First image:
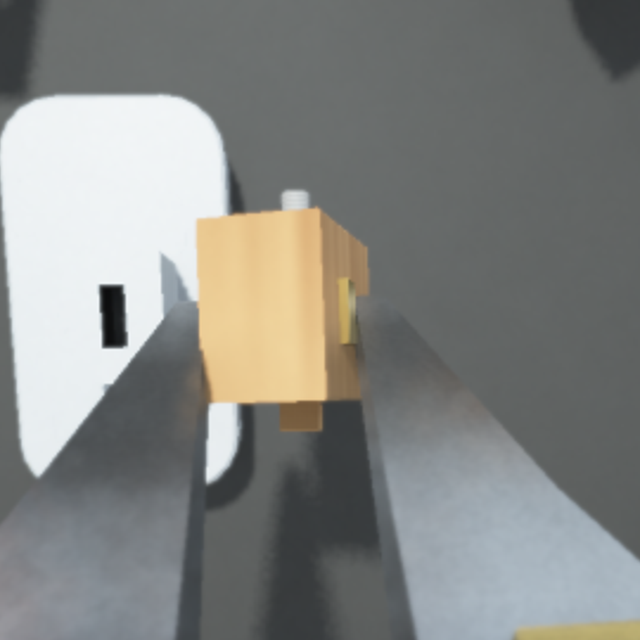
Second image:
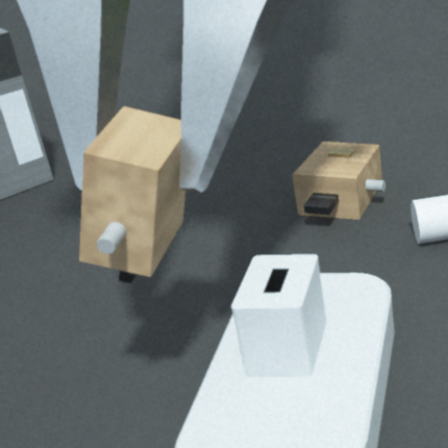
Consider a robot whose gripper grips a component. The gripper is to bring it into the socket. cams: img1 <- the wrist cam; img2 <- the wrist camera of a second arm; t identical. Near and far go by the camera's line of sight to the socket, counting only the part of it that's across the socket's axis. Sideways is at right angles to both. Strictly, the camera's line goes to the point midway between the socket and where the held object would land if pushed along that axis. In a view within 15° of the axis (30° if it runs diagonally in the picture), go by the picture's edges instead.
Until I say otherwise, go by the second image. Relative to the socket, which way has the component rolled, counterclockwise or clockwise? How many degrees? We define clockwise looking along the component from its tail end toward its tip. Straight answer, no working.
0 deg
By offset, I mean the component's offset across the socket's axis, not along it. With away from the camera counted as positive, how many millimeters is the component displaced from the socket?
16 mm
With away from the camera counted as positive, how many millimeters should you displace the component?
-16 mm
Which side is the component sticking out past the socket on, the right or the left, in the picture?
left
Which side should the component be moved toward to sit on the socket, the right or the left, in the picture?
right
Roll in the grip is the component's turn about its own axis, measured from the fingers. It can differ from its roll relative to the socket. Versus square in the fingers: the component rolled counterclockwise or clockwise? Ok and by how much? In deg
0 deg
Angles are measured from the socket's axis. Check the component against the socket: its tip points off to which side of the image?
Left
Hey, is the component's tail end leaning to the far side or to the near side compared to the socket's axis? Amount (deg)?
10 deg to the near side
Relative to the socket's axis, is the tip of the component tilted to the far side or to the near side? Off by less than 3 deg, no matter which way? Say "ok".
Far side
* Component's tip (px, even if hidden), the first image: [332, 330]
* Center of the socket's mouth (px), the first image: [113, 316]
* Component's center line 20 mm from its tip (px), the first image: [296, 319]
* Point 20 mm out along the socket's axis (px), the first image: [76, 309]
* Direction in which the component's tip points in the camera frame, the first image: [0.22, -0.05, 0.98]
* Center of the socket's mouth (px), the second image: [276, 280]
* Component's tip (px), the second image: [131, 271]
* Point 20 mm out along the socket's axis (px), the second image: [262, 196]
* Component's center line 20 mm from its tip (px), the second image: [136, 195]
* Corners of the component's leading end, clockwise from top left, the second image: [132, 259], [144, 262], [131, 283], [119, 281]
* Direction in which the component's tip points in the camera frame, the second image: [-0.24, 0.82, 0.52]
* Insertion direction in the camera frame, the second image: [0.04, 0.88, 0.48]
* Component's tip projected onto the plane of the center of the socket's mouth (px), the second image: [132, 274]
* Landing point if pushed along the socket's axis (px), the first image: [332, 330]
